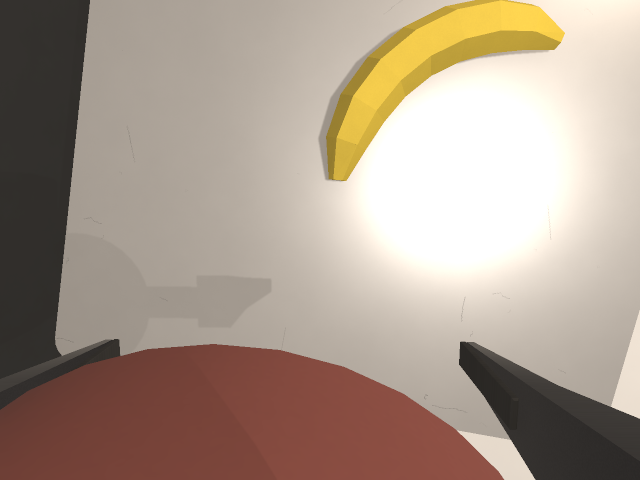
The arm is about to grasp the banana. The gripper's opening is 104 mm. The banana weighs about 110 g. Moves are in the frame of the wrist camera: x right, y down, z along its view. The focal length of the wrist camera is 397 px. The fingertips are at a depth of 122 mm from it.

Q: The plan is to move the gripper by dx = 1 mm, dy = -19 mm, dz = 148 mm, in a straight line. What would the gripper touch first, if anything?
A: Nothing

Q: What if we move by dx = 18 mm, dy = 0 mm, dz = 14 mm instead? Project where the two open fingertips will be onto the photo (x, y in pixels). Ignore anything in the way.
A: (193, 339) and (497, 341)
